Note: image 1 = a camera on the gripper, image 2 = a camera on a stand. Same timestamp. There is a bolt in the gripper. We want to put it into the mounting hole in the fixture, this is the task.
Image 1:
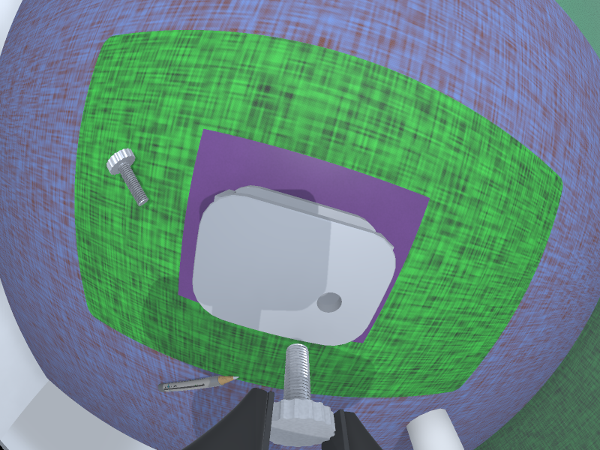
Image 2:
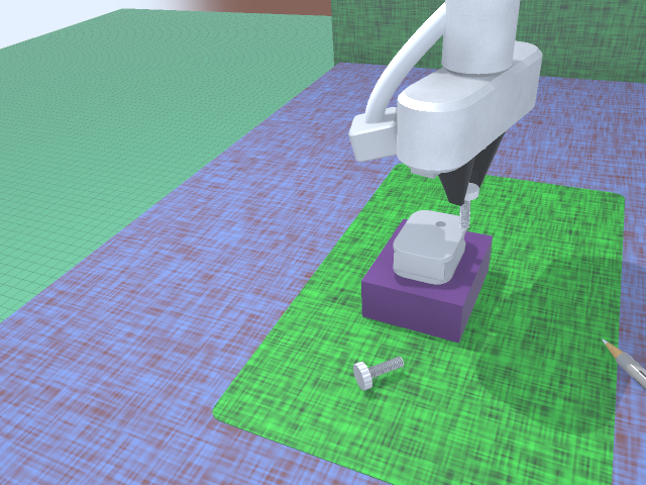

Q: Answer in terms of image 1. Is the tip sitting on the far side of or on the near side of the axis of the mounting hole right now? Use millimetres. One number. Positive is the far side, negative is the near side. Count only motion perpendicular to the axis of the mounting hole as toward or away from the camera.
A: 17.0
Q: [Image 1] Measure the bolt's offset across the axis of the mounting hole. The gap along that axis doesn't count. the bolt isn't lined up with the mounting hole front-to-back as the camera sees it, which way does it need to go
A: forward, toward the camera
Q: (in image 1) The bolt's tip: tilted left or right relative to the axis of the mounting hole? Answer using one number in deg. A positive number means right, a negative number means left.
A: -1
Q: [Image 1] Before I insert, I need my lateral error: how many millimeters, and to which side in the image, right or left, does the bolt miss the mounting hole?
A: 11.8 mm, left
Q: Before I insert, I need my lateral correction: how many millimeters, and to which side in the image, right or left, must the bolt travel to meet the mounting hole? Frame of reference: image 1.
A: 11.8 mm, right
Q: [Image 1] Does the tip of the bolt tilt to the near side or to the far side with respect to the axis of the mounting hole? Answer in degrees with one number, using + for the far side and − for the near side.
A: 2
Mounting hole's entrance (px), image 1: (329,302)
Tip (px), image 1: (297,350)
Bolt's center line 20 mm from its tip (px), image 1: (297,394)
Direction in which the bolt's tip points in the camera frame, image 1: [-0.02, -0.20, 0.98]
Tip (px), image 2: (464,226)
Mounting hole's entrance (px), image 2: (440,224)
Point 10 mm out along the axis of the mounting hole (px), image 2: (441,213)
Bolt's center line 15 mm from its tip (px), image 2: (465,209)
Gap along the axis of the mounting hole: 5.4 mm
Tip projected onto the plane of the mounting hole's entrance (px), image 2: (463,232)
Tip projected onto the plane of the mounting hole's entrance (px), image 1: (297,340)
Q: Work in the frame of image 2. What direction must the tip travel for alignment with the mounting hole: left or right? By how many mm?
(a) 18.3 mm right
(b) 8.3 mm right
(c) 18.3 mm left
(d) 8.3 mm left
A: c
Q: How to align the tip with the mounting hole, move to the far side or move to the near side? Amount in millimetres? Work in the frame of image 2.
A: 9.8 mm to the far side
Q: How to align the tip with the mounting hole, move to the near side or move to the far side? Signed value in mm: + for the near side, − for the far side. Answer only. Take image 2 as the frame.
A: -9.8
